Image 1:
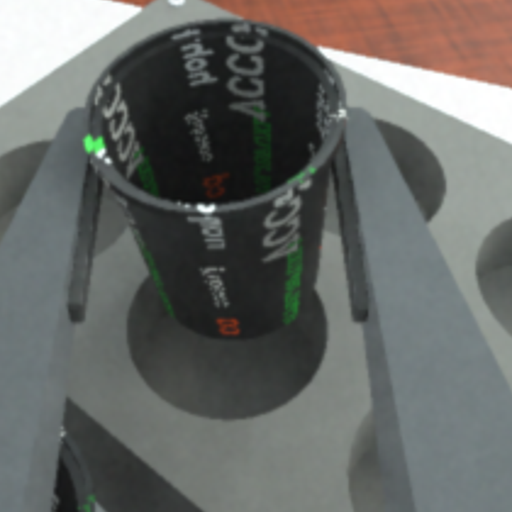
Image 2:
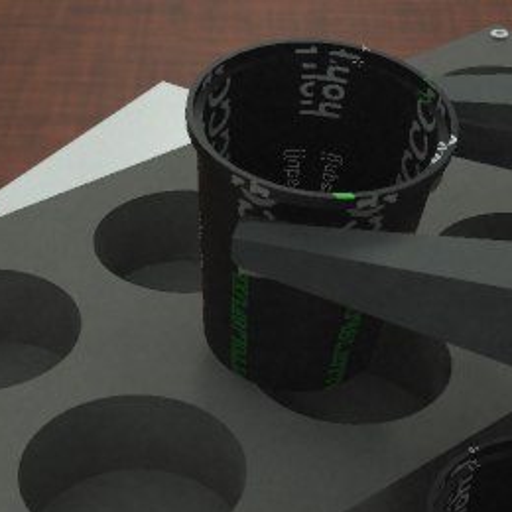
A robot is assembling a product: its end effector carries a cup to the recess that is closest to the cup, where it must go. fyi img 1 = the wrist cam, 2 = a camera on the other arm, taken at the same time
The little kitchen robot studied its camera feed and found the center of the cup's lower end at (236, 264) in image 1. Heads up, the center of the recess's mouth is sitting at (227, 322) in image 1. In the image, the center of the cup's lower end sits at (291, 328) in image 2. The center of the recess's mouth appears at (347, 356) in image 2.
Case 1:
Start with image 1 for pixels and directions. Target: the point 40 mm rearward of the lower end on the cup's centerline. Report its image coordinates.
(215, 120)
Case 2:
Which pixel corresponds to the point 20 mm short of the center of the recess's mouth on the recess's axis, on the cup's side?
(227, 253)
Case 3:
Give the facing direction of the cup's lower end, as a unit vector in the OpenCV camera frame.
[0.09, 0.74, 0.67]
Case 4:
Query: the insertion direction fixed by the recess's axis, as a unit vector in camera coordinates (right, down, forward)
[0.00, 0.78, 0.62]
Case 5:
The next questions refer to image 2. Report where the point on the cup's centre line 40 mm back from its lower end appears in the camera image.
(319, 133)
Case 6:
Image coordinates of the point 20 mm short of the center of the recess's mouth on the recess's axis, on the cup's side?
(359, 260)
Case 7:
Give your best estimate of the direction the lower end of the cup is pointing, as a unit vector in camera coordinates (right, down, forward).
[-0.05, 0.63, 0.77]
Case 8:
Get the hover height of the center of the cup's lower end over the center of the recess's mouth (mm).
3 mm
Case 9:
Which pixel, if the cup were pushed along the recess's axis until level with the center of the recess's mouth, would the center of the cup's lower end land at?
(290, 340)
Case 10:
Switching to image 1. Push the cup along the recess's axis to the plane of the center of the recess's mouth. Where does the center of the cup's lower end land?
(235, 273)
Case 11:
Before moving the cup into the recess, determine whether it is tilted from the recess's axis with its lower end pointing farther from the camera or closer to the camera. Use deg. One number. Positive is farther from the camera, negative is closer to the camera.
4
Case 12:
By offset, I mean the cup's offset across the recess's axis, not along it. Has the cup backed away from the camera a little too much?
Yes
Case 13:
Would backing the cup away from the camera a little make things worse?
Yes
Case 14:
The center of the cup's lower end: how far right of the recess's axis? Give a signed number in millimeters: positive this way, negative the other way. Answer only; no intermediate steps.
1
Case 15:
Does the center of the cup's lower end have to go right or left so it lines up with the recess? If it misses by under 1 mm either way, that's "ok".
Left
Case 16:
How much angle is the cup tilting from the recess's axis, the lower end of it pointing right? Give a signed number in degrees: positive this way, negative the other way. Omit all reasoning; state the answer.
5
